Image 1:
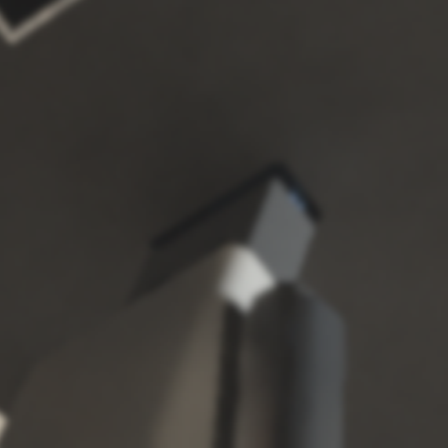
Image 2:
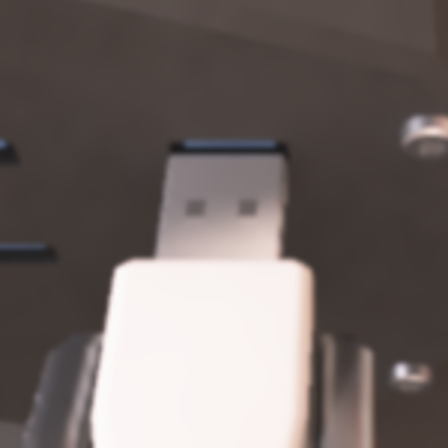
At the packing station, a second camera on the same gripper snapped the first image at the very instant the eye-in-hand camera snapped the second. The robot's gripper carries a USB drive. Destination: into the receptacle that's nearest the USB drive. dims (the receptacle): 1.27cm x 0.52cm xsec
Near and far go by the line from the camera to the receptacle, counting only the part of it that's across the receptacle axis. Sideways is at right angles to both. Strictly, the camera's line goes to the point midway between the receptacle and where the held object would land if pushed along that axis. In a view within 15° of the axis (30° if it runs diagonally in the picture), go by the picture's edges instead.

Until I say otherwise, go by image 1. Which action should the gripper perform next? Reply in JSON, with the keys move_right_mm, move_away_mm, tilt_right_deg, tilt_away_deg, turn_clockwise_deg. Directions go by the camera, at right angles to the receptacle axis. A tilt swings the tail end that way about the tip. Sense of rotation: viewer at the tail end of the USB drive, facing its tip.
{"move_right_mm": 0.0, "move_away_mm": 0.0, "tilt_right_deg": 0, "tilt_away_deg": 0, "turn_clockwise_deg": 0}

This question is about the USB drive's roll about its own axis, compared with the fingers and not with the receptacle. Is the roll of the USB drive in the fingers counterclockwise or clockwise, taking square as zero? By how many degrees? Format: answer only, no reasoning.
0.0 deg
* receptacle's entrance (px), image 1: x=234, y=230
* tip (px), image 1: x=229, y=241
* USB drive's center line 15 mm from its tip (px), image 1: x=165, y=397
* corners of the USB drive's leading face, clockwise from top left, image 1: x=146, y=256, x=275, y=174, x=315, y=226, x=185, y=306
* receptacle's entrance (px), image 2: x=229, y=154
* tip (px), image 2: x=228, y=165
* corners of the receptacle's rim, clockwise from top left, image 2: x=167, y=142, x=288, y=142, x=290, y=166, x=172, y=166
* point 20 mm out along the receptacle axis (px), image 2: x=210, y=357
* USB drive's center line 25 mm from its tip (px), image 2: x=203, y=433
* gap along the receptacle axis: 1.2 mm
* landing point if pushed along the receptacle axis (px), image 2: x=229, y=154
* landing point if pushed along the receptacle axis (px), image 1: x=234, y=230

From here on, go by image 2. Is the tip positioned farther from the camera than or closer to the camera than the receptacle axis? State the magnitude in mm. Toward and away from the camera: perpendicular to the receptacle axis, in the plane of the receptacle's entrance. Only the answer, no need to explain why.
0.0 mm
